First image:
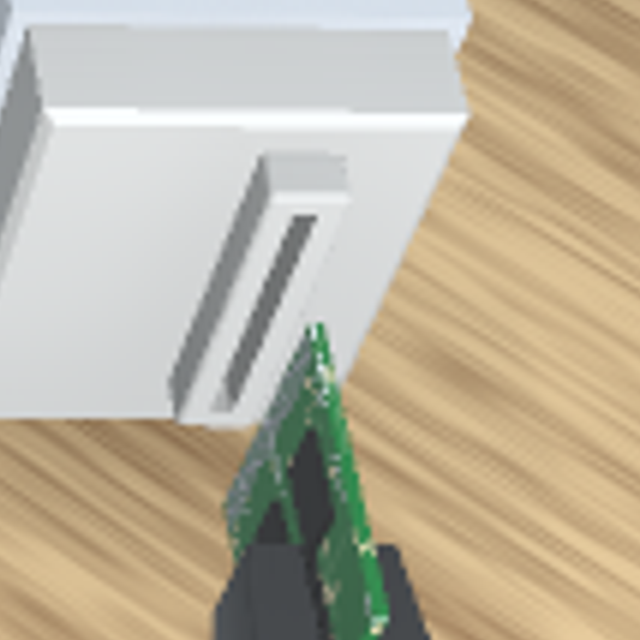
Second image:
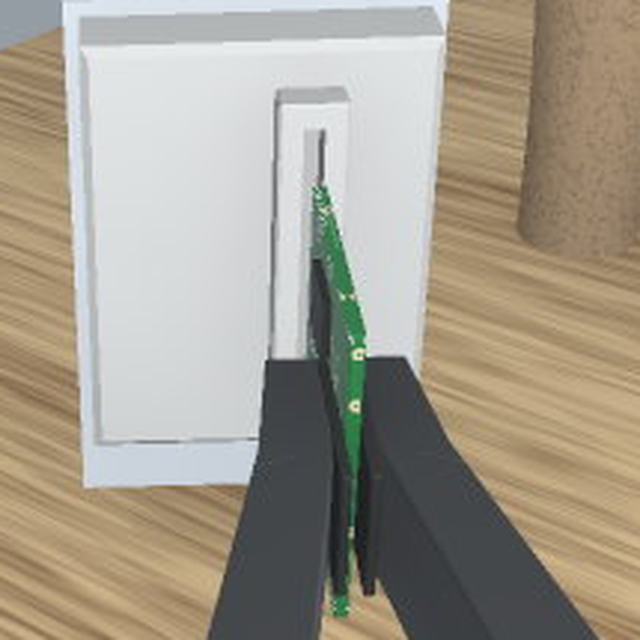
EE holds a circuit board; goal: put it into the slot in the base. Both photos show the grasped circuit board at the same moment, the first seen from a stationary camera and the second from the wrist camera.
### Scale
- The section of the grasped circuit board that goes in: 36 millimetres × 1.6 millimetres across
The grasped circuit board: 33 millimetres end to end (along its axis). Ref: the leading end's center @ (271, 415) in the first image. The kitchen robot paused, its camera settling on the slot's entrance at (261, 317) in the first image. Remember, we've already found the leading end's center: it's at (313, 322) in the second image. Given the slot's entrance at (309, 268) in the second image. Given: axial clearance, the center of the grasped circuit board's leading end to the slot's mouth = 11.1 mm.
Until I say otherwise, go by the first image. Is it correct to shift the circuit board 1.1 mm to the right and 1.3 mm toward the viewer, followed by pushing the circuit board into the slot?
Yes. It's already straight, so go ahead.
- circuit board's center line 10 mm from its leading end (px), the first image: (288, 499)
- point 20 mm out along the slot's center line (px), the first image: (296, 480)
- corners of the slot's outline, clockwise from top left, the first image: (293, 215), (317, 215), (232, 413), (209, 413)
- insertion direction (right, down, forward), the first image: [-0.03, -0.77, 0.64]
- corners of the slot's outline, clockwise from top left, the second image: (304, 129), (325, 128), (314, 395), (294, 395)
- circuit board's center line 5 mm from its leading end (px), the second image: (318, 344)
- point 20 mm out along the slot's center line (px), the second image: (327, 347)
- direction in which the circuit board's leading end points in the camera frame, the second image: [-0.01, -0.56, 0.83]
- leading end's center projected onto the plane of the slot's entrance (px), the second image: (304, 280)
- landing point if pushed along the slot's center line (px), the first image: (252, 326)
